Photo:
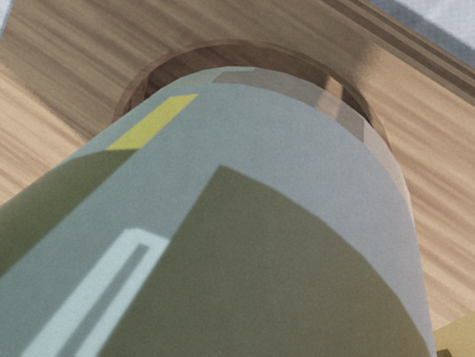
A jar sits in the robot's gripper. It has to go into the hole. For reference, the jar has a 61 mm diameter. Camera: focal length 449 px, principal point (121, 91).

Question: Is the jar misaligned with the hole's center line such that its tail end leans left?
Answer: Yes
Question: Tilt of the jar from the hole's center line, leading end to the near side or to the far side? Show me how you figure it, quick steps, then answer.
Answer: If it were straight, the jar would be seen about 39° from end-on
It's seen about 32° from end-on
Its tail end leans 39 - 32 = 7° to the near side, so its leading end points to the far side
Final answer: Far side
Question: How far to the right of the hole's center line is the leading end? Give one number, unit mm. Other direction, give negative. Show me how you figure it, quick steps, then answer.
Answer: Leading end at (245, 199), hole at (235, 168)
Gap along the axis ≈ 12.7 mm
Pushed straight in, it lands at (253, 166)
Its miss has a component of 16.7 px right
Scale that way ≈ 4.28 px/mm
Offset = 16.7 / 4.28 = 3.9 mm
Final answer: 3.9
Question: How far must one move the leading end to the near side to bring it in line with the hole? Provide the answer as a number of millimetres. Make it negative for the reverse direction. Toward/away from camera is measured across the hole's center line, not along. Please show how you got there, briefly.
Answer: Leading end at (245, 199), hole at (235, 168)
Gap along the axis ≈ 12.7 mm
Pushed straight in, it lands at (253, 166)
Its miss has a component of 6.3 px to the near side
Scale that way ≈ 3.35 px/mm
Offset = 6.3 / 3.35 = 1.9 mm
Final answer: -1.9
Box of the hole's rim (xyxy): [117, 47, 382, 266]
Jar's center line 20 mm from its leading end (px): (221, 254)
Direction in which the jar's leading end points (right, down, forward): [0.46, -0.29, 0.84]
